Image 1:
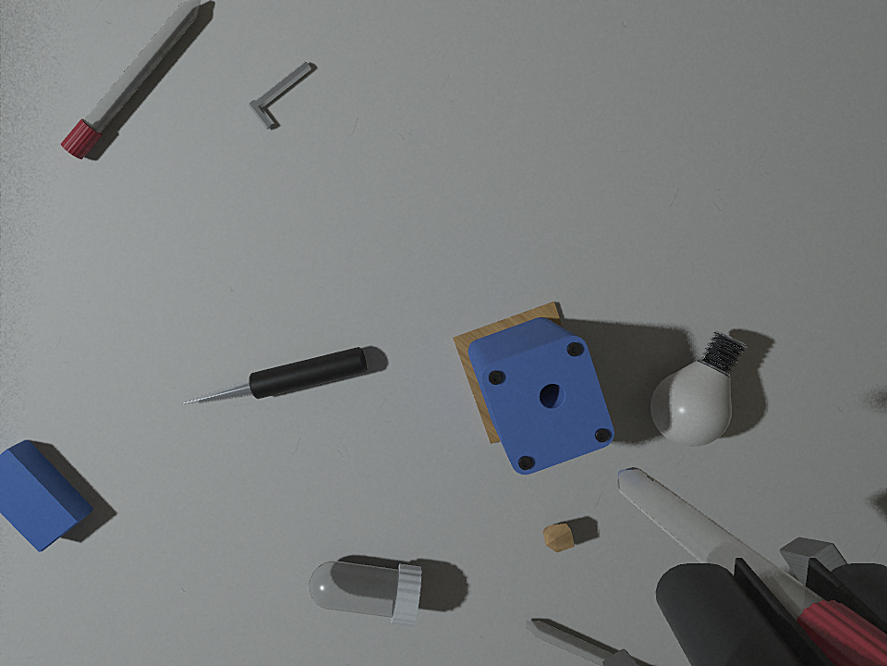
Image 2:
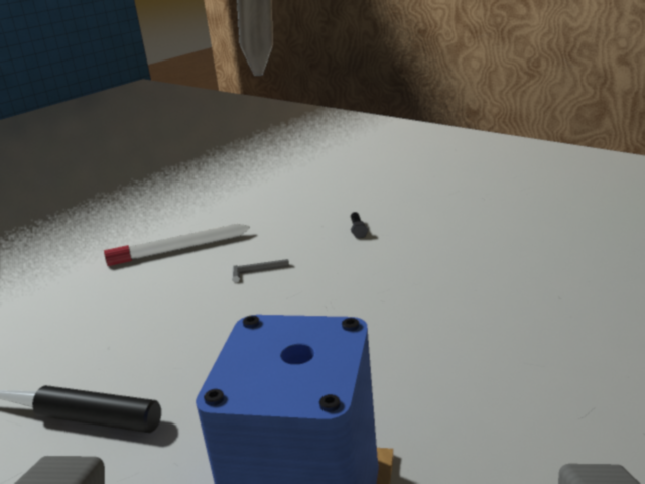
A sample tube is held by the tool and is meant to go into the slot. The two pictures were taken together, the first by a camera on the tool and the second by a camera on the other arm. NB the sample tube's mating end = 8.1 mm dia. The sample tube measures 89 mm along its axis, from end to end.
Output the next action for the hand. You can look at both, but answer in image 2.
Tilt the sample tube's back end 5 degrees to the left, pivoting on its tip. Then guide it straight in.
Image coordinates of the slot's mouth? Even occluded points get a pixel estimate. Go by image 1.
[552, 396]
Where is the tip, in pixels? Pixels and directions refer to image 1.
[621, 473]
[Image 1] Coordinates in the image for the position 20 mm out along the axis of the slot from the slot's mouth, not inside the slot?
[564, 409]
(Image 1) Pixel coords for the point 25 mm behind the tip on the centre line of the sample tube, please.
[665, 508]
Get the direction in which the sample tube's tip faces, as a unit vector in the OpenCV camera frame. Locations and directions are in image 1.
[-0.12, -0.09, 0.99]
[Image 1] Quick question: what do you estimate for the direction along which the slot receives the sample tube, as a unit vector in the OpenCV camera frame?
[-0.05, -0.15, 0.99]
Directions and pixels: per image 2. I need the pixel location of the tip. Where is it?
[258, 74]
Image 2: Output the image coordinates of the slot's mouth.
[297, 353]
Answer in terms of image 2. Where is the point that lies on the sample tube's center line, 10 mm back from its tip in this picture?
[255, 32]
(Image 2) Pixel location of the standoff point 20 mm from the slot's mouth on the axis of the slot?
[290, 297]
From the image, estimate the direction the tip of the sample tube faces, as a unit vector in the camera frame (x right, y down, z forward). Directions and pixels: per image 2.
[0.01, 0.90, 0.44]
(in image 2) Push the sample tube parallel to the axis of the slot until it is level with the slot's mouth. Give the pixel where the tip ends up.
[296, 352]
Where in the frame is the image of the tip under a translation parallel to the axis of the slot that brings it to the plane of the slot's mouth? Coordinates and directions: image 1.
[550, 395]
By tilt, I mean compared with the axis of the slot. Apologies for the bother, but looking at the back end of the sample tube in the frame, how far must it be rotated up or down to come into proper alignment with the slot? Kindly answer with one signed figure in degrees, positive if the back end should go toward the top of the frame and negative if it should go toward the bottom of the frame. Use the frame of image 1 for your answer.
-3°
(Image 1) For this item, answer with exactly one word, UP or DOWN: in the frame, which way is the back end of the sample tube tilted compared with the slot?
UP
